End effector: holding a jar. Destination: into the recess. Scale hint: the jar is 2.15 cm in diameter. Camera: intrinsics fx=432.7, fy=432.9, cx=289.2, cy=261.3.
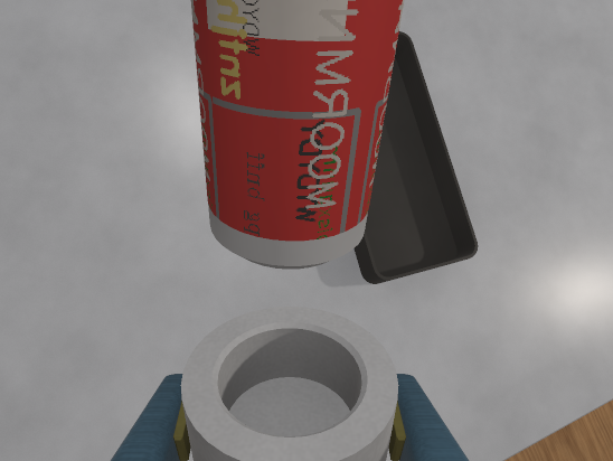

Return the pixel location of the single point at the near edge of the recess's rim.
[289, 432]
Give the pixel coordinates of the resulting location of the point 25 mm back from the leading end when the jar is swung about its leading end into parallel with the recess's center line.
[286, 33]
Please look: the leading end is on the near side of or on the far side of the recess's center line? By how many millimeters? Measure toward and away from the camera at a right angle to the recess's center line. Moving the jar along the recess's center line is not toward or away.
far side, 2 mm
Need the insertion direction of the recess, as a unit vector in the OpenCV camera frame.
[0.00, 0.86, 0.52]
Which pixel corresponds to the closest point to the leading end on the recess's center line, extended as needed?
[289, 237]
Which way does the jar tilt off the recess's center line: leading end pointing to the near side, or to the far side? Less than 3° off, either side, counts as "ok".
far side
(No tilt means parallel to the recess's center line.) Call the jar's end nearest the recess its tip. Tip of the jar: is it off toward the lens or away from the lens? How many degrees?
Away from the lens, 6°
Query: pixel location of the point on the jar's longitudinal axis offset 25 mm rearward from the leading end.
[295, 36]
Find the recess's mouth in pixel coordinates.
[289, 370]
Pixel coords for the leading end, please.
[287, 231]
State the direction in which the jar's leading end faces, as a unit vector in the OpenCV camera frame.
[-0.04, 0.80, 0.60]
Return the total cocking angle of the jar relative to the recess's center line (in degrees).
6°
